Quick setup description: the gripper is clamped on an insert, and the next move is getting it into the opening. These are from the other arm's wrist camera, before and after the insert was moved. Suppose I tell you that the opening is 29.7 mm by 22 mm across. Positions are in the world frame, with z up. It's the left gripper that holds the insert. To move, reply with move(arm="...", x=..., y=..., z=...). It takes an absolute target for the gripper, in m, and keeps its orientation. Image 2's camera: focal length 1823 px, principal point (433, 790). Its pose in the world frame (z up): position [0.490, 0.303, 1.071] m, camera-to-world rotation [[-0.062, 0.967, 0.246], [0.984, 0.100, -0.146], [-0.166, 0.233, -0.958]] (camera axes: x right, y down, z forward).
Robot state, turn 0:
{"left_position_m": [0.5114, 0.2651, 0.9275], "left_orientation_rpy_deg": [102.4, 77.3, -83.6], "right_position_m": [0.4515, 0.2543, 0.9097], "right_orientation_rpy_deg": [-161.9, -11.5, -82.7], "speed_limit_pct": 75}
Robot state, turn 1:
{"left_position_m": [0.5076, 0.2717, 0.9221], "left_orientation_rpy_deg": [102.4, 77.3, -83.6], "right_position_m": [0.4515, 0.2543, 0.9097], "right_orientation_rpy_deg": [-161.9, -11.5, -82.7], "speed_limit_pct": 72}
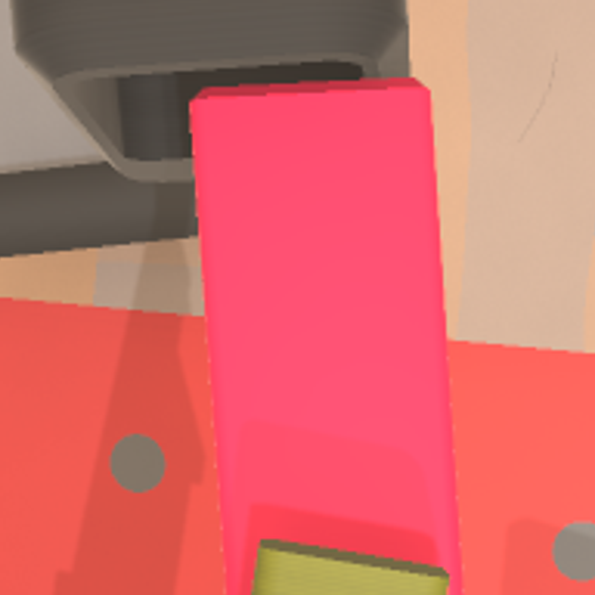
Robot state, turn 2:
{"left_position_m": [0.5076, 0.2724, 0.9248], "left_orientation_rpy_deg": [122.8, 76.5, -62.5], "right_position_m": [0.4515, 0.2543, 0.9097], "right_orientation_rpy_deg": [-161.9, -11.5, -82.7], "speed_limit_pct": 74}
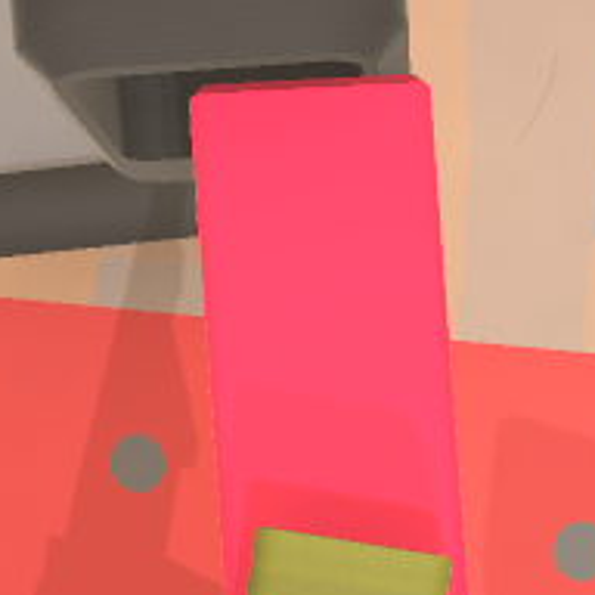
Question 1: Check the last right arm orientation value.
[-161.9, -11.5, -82.7]
